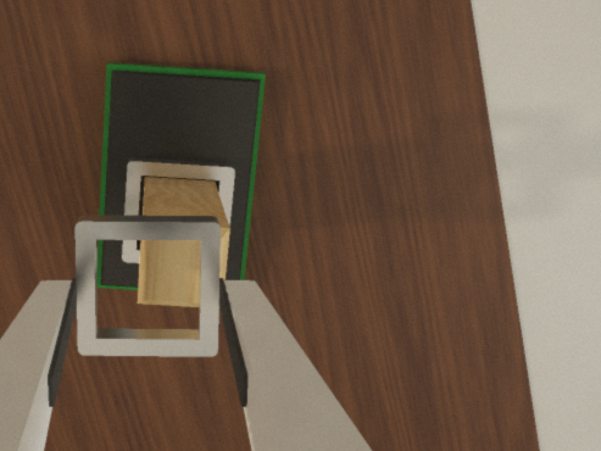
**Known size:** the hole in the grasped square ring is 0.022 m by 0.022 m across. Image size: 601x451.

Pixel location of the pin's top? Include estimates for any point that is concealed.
[183, 269]

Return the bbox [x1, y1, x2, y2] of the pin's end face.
[146, 234, 221, 304]

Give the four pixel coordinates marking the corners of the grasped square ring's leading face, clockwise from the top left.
[77, 214], [219, 215], [216, 346], [80, 344]

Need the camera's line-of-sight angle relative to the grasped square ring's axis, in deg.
22 deg

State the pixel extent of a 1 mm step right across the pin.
4.4

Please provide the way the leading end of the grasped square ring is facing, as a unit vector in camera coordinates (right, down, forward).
[0.02, -0.22, 0.98]

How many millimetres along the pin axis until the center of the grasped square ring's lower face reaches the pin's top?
7.8 mm

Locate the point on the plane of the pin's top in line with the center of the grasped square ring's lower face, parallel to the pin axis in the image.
[148, 267]

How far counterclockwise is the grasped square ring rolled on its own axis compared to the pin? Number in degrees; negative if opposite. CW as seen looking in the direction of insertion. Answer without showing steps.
4

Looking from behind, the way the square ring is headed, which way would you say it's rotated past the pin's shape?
Counterclockwise.

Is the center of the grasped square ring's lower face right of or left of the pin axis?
left

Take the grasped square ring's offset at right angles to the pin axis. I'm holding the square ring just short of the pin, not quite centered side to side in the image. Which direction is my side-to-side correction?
Rightward.

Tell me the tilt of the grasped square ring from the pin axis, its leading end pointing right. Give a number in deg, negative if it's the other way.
1

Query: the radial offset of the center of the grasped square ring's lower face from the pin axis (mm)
7.9 mm
